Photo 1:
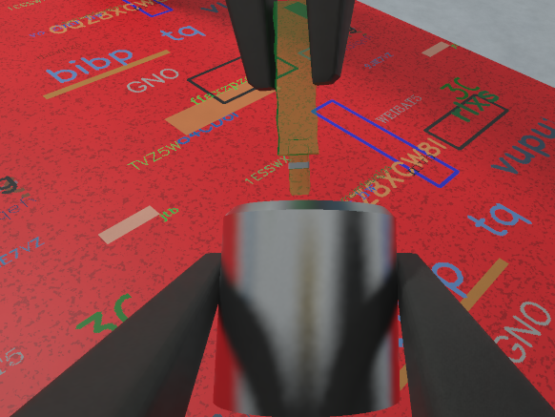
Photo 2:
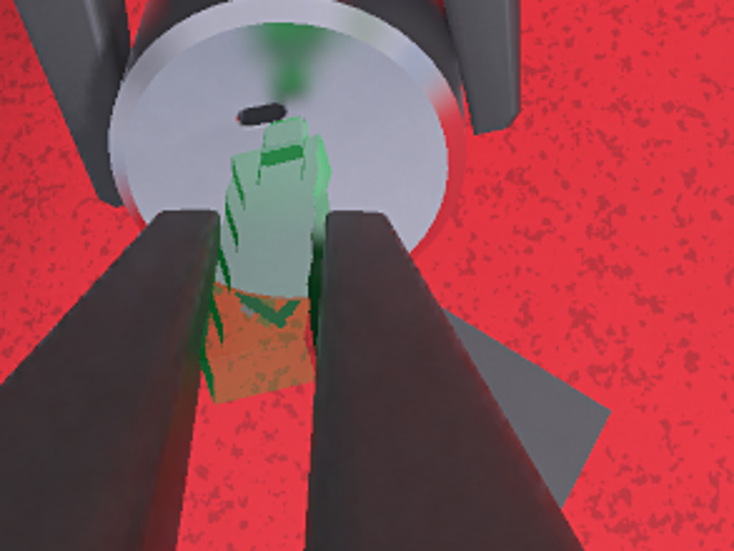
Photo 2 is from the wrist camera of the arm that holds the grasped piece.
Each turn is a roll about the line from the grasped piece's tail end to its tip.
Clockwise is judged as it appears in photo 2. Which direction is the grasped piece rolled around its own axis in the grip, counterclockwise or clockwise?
counterclockwise
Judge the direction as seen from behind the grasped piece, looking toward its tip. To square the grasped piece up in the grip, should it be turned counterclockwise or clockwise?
clockwise
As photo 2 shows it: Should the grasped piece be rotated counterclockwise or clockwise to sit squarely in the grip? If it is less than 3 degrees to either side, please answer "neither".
clockwise
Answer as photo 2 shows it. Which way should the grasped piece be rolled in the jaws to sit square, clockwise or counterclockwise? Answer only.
clockwise
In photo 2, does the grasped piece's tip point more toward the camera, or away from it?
away
